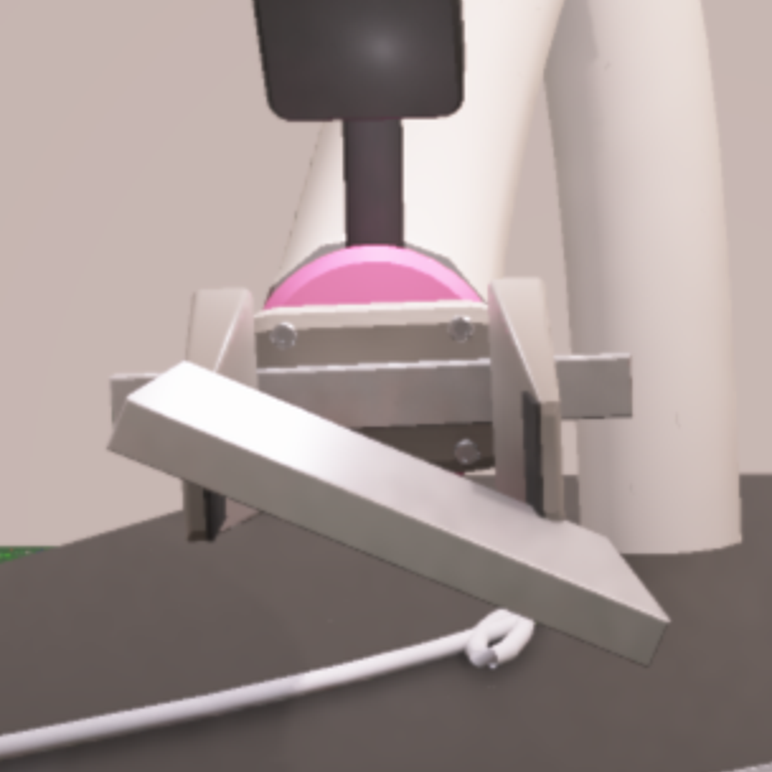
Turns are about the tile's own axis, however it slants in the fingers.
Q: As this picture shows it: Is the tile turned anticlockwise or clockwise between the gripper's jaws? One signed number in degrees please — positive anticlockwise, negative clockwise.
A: -26

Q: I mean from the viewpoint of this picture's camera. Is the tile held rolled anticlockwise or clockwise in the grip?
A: Clockwise

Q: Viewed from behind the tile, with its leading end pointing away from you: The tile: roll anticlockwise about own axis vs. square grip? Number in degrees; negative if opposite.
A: 26

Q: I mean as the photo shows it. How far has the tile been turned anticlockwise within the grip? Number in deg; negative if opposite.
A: -26
